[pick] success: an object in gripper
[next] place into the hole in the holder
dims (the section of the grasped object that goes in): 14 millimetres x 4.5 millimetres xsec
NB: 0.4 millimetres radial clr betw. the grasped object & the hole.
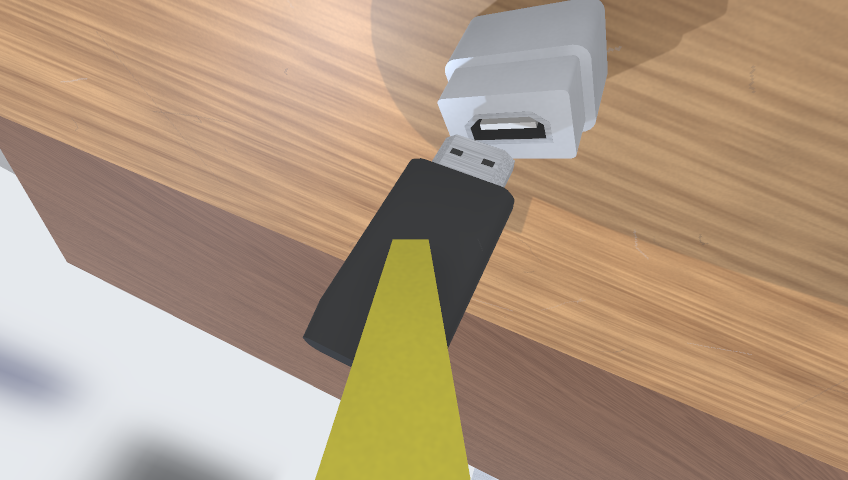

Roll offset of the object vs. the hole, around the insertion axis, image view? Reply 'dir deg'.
cw 20.5
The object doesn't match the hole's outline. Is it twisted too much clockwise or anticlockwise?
clockwise
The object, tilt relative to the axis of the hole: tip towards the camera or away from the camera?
towards
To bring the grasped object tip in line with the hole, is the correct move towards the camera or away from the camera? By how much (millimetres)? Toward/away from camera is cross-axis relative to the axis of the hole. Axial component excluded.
towards, 1.8 mm
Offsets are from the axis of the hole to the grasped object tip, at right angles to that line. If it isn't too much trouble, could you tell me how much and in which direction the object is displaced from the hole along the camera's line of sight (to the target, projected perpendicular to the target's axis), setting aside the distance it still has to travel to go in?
1.8 mm away from the camera
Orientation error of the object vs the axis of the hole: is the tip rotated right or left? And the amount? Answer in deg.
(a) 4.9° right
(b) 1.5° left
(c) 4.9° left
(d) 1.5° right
a
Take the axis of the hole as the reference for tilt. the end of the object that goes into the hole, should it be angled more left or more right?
left
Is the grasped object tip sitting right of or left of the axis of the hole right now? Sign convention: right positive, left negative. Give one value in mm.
-3.1
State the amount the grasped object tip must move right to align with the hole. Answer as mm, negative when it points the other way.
3.1
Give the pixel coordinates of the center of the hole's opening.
(506, 128)
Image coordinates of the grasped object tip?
(480, 149)
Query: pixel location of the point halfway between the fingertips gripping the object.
(412, 266)
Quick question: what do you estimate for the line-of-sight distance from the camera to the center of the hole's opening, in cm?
8.8 cm
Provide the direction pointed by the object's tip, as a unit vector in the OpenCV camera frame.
[0.43, -0.78, 0.45]
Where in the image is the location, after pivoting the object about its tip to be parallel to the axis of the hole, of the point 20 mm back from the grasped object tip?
(445, 232)
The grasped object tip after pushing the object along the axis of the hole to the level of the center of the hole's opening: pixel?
(488, 129)
